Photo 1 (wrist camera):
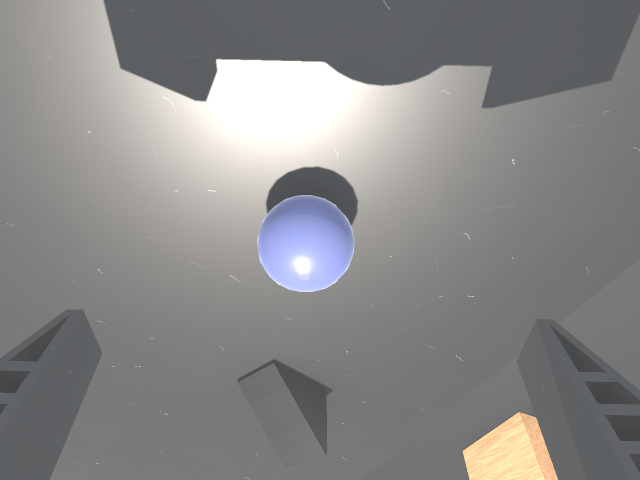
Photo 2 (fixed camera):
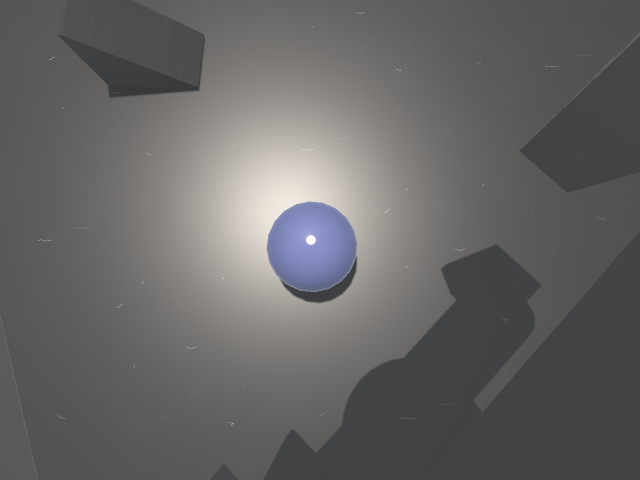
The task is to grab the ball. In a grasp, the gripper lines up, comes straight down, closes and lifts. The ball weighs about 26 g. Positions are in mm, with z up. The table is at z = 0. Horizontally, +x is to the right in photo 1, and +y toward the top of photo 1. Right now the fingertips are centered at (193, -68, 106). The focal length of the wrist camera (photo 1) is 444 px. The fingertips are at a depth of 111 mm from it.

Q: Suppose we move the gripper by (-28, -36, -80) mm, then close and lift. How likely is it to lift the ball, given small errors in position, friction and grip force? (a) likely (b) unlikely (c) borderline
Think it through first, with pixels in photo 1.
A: Open fingertips: (129, 243) and (373, 249)
Their height above the table: 26 mm
Way in: clear.
The fingers overlap it by 17 mm from their tips.
Width at the pads: 41 mm
Once gripped, the pads press on it about 10° from head-on.
Weight: about 26 g
Center of mass: (305, 243), 2 mm horizontally from the middle of where it's gripped
The pads can hold that.
Answer: a

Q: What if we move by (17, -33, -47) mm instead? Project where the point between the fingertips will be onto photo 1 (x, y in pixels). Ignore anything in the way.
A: (358, 296)

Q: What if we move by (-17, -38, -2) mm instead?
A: (257, 411)
